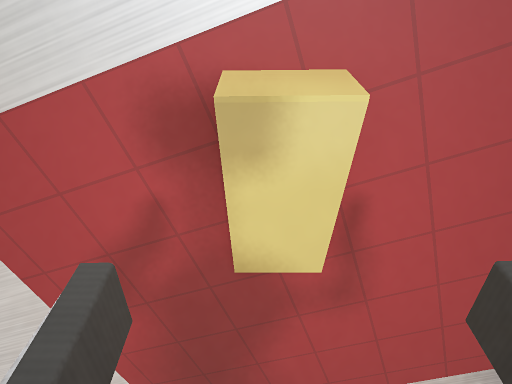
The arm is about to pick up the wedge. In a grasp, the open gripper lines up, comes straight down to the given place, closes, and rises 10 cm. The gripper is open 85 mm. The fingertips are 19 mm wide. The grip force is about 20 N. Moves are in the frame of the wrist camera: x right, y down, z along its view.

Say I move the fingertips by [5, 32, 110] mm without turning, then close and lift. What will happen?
The fingers miss it, and close on air.
